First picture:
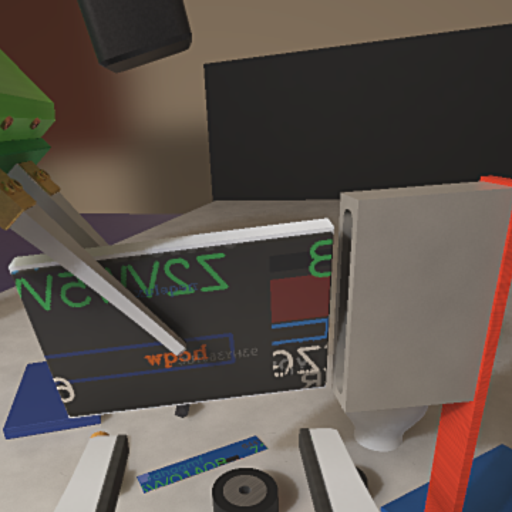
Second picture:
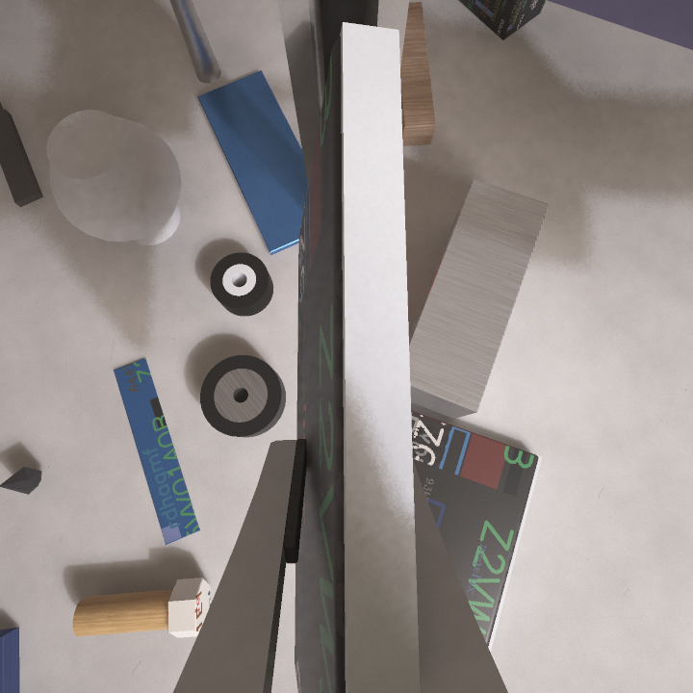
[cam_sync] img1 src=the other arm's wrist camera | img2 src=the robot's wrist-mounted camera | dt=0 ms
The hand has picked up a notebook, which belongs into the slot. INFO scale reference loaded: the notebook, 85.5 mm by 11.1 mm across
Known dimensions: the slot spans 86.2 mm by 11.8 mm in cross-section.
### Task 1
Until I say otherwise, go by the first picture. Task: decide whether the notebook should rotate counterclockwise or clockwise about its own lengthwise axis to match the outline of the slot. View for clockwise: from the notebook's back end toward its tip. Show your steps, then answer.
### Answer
Across its tip, its midline runs from (323, 381) to (330, 224)
Matched to the slot, that would run from (327, 390) to (325, 218)
So it's rolled about 11° clockwise
=> counterclockwise

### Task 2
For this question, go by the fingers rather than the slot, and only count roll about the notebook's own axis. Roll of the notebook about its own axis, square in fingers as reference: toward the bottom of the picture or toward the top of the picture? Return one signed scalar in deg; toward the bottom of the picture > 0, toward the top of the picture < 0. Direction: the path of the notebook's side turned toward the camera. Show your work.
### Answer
Across its tip, its midline runs from (323, 381) to (330, 224)
Square in the fingers, that would run from (327, 390) to (325, 218)
So it's rolled about 11° toward the bottom of the picture
=> 11

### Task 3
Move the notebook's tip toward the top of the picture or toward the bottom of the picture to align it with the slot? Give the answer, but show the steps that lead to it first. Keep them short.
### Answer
Tip at (326, 312), slot at (343, 308)
Gap along the axis ≈ 6.3 mm
Pushed straight in, it lands at (340, 311)
Its miss has a component of 2.4 px toward the bottom of the picture
Scale that way ≈ 2.22 px/mm
Offset = 2.4 / 2.22 = 1.1 mm
=> up

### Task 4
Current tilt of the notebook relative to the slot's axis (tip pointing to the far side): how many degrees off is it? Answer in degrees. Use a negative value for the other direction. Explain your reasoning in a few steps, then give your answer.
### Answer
If it were straight, the notebook would be seen about 75° from end-on
It's seen about 76° from end-on
Its back end leans 76 - 75 = 1° to the far side, so its tip points to the near side
=> -1

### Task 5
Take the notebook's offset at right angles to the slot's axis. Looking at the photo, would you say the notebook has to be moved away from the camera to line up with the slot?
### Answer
No

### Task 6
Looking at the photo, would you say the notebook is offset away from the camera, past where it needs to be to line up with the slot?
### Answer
Yes

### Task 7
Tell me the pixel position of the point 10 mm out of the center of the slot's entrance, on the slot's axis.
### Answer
(320, 310)

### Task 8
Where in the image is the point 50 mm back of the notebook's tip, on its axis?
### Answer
(217, 325)

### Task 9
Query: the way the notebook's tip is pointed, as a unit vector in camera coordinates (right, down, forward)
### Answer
[0.99, -0.12, -0.01]

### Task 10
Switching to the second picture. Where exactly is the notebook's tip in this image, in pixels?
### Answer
(332, 174)

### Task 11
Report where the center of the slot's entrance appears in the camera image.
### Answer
(346, 144)

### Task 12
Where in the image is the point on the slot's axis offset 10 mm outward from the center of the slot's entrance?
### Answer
(347, 181)

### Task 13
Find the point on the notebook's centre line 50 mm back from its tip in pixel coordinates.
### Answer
(332, 373)

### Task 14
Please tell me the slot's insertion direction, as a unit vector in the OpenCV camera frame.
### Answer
[-0.02, -0.98, 0.21]

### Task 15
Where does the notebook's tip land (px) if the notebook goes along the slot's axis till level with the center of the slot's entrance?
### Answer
(331, 152)
